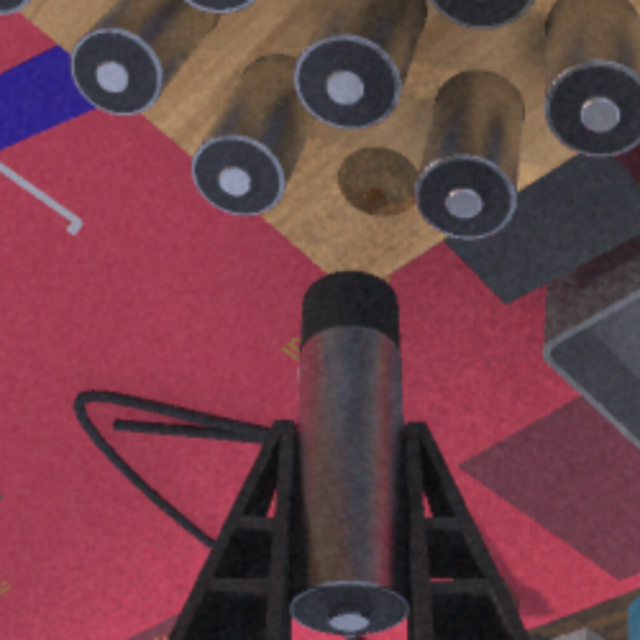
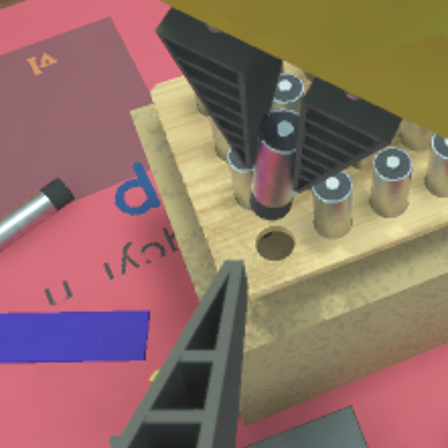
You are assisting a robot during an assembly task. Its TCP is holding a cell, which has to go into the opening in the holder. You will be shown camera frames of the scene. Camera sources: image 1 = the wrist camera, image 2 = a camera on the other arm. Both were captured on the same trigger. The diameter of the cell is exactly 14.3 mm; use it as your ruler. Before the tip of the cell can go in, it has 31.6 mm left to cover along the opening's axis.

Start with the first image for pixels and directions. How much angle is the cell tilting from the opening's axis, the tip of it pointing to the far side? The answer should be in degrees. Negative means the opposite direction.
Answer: 0

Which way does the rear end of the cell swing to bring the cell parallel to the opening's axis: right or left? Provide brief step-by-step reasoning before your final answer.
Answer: Tip at x=350, y=303
50 mm back along its center line: x=349, y=612
If it were straight, that would be at x=265, y=594
The difference has a component of 86.1 px right
At about 8.76 px/mm, that's 86.1 / 8.76 = 9.8 mm
Its rear end leans asin(9.8 / 50) = 11° that way, so its tip points left
So: left
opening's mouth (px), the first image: x=379, y=182
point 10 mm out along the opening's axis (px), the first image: x=368, y=215
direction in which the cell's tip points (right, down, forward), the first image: [0.00, -0.76, 0.65]
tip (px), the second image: x=270, y=201
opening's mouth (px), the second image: x=275, y=243
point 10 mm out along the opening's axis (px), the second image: x=273, y=230
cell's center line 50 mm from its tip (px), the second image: x=284, y=130
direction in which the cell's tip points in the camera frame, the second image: [-0.18, 0.37, 0.91]
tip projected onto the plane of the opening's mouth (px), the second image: x=277, y=245
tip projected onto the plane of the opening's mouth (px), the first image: x=385, y=186

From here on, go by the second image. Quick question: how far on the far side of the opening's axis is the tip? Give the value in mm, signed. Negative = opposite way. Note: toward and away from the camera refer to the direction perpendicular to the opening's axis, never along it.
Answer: -1.1

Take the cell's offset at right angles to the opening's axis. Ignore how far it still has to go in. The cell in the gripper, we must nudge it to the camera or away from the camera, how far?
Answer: Away from the camera, 1.1 mm.
